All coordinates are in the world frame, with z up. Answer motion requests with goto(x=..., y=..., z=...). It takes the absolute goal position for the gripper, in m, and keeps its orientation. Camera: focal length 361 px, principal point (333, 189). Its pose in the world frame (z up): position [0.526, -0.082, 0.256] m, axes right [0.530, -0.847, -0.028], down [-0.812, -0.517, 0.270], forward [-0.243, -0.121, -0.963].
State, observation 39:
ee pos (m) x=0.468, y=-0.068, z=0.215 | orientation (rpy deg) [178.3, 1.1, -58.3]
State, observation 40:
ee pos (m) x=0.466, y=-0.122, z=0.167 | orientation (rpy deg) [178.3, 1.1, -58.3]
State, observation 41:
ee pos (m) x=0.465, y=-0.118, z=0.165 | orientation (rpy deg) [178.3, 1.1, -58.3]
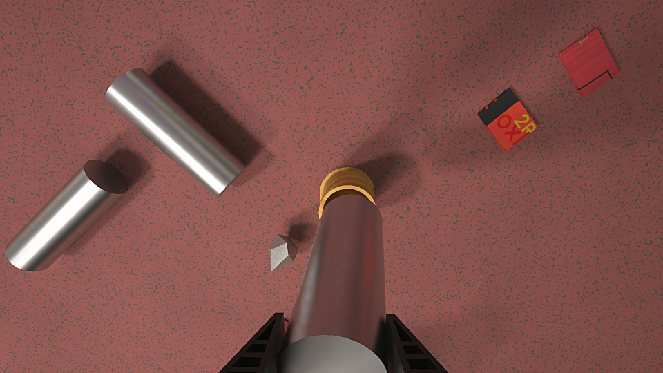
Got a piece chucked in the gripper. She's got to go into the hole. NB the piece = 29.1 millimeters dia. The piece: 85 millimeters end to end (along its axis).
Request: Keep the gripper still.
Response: goto(x=0.465, y=-0.118, z=0.165)
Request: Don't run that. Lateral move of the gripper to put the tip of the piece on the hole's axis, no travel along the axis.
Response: goto(x=0.457, y=-0.121, z=0.165)
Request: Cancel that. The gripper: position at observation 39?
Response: x=0.468, y=-0.068, z=0.215
